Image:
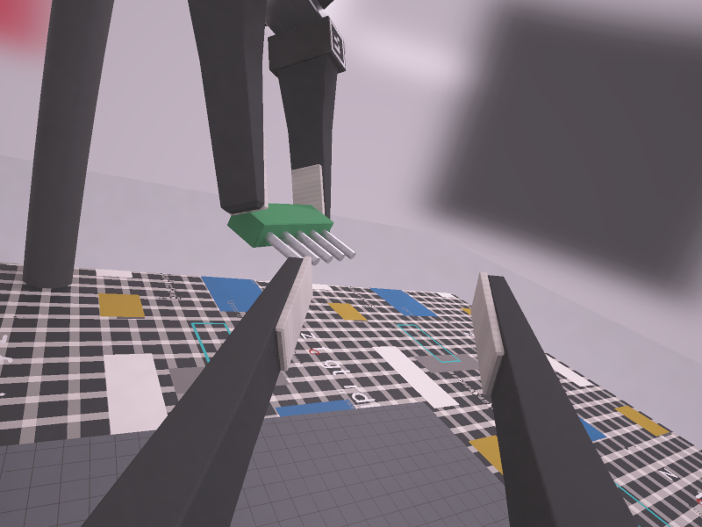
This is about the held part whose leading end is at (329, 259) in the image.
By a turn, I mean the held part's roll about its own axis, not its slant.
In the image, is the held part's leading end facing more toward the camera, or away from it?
Toward
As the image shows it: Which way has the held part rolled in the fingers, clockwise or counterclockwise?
Counterclockwise
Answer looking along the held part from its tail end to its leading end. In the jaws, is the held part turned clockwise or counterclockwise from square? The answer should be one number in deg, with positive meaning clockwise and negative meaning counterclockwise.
15
